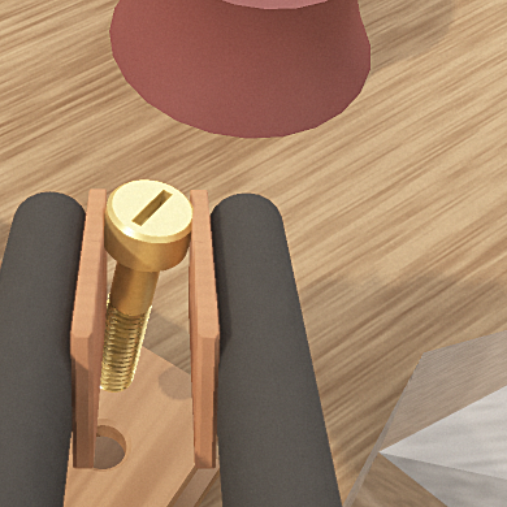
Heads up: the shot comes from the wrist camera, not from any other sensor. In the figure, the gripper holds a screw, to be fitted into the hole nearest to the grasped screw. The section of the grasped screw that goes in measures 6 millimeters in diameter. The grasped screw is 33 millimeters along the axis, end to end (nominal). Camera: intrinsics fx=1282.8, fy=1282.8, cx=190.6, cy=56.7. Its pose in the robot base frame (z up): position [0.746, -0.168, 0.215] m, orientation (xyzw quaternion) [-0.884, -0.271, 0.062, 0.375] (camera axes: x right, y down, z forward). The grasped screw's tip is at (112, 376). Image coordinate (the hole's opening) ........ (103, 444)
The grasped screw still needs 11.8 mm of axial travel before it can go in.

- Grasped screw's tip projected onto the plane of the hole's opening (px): (108, 418)
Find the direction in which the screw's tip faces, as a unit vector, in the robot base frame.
[0.00, -0.19, -0.98]
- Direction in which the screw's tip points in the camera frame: [-0.19, 0.80, 0.57]
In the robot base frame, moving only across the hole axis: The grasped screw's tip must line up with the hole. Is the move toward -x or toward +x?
+x
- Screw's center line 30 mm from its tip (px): (148, 222)
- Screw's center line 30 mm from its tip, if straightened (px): (124, 250)
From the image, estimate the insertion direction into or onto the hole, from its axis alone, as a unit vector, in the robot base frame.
[0.00, 0.00, -1.00]
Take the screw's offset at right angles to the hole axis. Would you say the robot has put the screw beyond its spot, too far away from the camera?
Yes
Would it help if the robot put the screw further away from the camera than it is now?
No
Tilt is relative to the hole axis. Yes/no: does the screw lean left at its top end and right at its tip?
no
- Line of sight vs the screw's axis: 41 degrees
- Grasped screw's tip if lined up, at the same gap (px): (106, 403)
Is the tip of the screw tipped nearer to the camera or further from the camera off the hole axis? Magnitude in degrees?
Nearer, 10 degrees
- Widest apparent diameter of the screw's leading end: 41 px
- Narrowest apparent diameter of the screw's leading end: 32 px
